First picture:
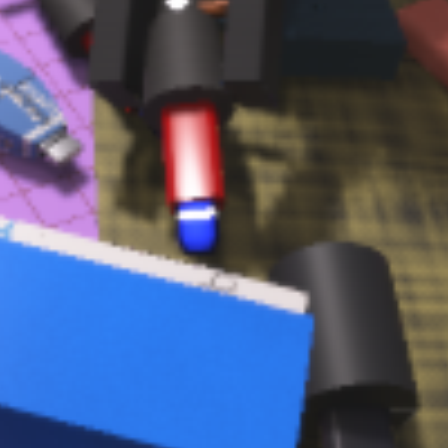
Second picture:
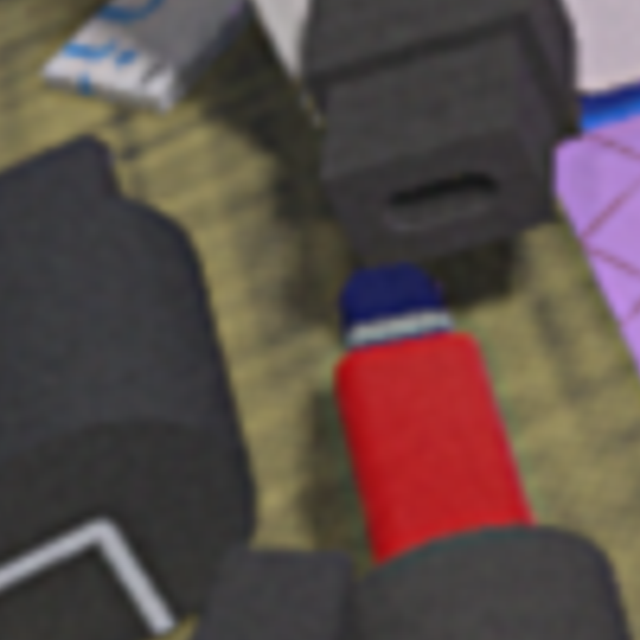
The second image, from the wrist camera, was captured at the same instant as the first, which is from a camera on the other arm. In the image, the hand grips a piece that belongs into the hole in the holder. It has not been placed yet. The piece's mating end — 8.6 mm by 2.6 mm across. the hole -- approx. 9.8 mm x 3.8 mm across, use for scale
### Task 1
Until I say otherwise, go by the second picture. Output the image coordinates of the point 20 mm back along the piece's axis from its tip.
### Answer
(425,436)

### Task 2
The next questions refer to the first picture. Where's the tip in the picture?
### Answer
(199,252)

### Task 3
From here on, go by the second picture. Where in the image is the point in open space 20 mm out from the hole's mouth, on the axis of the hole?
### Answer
(436,369)

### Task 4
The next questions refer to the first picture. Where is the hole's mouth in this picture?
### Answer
(167,289)

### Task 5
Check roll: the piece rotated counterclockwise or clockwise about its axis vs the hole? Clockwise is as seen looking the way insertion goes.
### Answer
clockwise

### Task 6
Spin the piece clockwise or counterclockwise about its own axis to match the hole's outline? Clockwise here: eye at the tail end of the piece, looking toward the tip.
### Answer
counterclockwise

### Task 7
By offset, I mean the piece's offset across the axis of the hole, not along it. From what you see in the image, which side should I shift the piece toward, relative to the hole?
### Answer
The left

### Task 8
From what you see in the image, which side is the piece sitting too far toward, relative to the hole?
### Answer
The right

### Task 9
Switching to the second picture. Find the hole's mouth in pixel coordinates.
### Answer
(440,201)

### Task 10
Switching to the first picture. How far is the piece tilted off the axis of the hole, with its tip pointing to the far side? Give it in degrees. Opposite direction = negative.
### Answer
1

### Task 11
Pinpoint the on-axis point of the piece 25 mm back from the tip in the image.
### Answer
(192,156)

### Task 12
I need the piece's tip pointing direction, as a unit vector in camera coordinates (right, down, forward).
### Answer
[-0.06, 0.84, -0.54]

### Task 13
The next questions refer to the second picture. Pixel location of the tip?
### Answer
(381,275)

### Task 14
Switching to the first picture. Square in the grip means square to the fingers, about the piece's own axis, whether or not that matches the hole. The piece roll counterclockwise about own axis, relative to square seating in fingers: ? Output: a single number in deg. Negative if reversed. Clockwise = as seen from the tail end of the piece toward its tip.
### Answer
6

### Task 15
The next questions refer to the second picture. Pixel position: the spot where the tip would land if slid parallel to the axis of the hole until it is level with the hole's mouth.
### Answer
(386,201)

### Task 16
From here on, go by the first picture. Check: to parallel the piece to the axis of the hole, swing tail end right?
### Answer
yes

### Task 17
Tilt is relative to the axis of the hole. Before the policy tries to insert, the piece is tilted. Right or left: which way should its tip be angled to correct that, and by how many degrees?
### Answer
Left, 13 degrees

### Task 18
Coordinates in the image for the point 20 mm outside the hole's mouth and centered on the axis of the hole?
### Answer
(185,211)

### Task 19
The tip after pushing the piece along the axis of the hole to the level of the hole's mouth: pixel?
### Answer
(191,290)
